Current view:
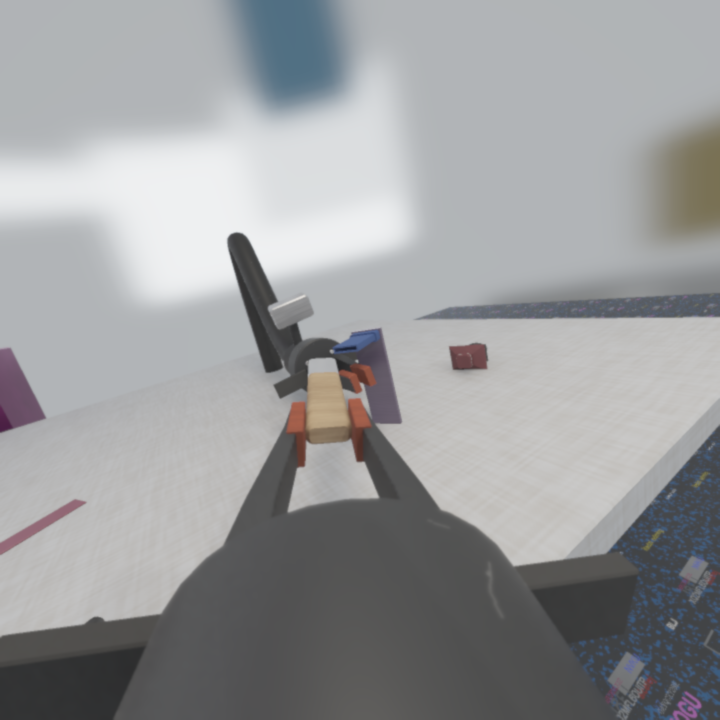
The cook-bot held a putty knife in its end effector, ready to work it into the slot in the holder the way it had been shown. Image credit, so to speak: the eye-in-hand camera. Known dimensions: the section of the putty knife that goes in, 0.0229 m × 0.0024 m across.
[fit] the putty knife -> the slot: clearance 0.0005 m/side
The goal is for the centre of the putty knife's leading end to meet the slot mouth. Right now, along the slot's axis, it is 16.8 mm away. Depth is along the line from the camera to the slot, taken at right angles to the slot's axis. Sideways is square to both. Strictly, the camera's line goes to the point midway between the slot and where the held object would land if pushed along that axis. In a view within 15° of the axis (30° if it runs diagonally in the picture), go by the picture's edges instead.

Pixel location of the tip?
(321, 359)

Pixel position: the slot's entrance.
(345, 349)

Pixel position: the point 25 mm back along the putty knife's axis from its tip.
(322, 366)

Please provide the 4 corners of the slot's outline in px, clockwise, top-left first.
(334, 348), (355, 346), (356, 349), (335, 352)

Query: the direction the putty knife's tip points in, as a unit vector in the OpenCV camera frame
[-0.13, -0.24, 0.96]

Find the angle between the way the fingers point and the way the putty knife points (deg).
0.0°

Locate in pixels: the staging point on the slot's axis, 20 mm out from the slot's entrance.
(334, 356)

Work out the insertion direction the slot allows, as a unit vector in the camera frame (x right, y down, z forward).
[0.45, -0.32, 0.83]

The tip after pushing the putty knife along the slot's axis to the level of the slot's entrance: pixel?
(331, 353)

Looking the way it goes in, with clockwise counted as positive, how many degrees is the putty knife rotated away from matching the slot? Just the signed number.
+12.9

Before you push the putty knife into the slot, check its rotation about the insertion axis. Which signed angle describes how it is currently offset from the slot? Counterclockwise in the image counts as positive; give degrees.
-12.9°

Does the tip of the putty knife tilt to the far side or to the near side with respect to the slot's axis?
far side

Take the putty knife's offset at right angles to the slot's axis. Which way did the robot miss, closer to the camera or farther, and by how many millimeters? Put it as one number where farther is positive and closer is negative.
+16.3 mm
